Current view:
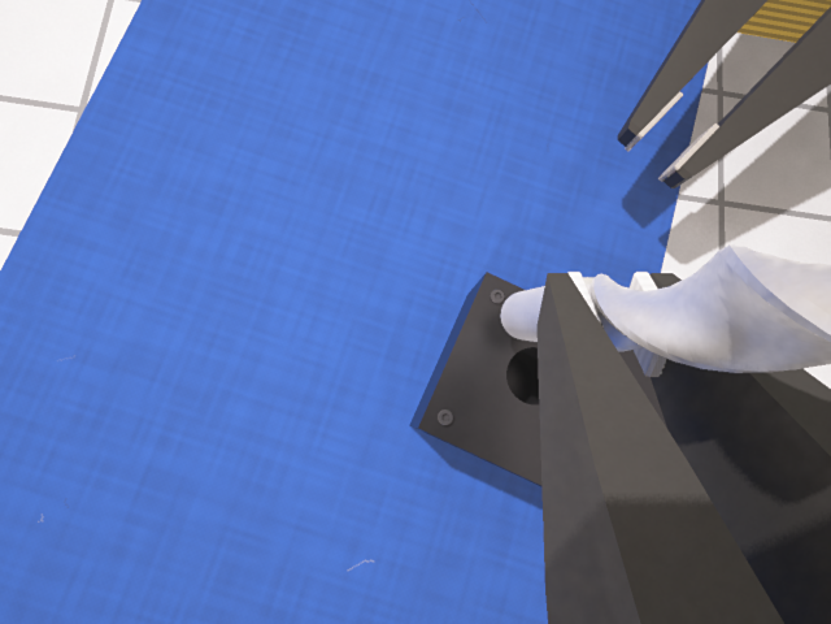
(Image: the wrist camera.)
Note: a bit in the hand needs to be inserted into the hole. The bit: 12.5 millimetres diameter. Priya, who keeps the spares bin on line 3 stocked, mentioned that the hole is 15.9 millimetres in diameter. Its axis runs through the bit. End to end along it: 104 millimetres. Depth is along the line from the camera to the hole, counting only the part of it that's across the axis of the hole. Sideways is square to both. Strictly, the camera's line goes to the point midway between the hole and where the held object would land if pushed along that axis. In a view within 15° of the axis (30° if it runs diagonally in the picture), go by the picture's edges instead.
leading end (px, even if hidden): x=523, y=315
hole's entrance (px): x=534, y=375
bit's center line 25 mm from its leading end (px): x=552, y=314
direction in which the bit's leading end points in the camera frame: [-0.04, 0.01, 1.00]
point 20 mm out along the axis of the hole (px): x=561, y=370
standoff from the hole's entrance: 10.8 mm
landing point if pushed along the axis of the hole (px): x=512, y=322
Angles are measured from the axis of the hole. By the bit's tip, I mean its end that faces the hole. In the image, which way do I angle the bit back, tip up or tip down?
Tip down
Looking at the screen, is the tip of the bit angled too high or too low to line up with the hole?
Too high
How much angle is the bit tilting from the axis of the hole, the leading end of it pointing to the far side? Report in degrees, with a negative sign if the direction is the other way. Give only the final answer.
7
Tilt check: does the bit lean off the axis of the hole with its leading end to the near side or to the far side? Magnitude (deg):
7 deg to the far side
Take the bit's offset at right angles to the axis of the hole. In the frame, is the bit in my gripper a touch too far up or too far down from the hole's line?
up
